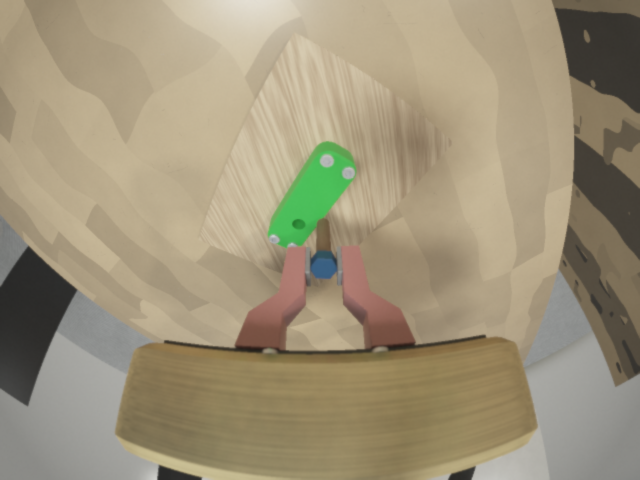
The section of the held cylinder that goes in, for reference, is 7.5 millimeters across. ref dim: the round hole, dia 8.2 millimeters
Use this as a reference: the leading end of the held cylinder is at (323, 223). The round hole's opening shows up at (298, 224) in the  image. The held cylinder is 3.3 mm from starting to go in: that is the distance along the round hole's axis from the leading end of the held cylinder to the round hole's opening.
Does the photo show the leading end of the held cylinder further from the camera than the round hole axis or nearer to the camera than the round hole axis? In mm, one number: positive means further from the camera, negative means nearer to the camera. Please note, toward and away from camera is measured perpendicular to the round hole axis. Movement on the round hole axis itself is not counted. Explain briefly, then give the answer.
Leading end at (323, 223), round hole at (298, 224)
Gap along the axis ≈ 3.3 mm
Pushed straight in, it lands at (323, 220)
Its miss has a component of 4.9 px nearer to the camera
Scale that way ≈ 1.31 px/mm
Offset = 4.9 / 1.31 = 3.7 mm
Final answer: -3.7

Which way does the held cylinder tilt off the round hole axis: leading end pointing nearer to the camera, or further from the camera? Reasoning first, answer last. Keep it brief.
Leading end at (323, 223)
30 mm back along its center line: (323, 252)
If it were straight, that would be at (323, 262)
The difference has a component of 8.7 px nearer to the camera
At about 1.41 px/mm, that's 8.7 / 1.41 = 6.2 mm
Its rear end leans asin(6.2 / 30) = 12° that way, so its leading end points further from the camera
Final answer: further

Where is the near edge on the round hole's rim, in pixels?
(298, 219)

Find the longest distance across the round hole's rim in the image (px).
14 px

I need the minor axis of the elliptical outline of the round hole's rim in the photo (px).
10 px

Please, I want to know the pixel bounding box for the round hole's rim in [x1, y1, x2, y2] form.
[292, 219, 305, 229]

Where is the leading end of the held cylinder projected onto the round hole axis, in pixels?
(298, 227)

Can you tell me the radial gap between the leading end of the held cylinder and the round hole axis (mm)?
14.8 mm

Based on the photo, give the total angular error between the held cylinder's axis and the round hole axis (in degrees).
12°
